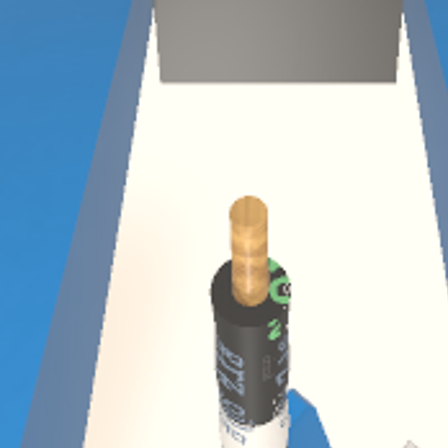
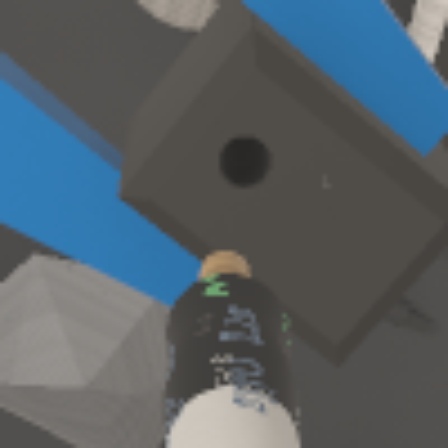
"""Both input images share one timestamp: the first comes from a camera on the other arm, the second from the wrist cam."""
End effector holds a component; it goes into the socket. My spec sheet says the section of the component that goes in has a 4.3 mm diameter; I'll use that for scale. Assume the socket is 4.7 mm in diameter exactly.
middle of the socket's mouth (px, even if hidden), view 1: [283, 45]
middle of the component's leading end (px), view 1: [248, 211]
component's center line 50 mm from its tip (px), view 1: [254, 440]
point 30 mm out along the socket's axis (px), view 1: [282, 236]
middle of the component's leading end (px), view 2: [224, 274]
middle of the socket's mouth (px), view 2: [244, 162]
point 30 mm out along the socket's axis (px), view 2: [253, 255]
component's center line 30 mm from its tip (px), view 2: [230, 406]
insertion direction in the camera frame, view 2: [0.01, -0.49, 0.87]
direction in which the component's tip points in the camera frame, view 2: [0.01, -0.49, 0.87]
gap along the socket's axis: 25.6 mm
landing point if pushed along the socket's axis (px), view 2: [221, 192]
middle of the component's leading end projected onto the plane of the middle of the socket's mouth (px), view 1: [244, 44]
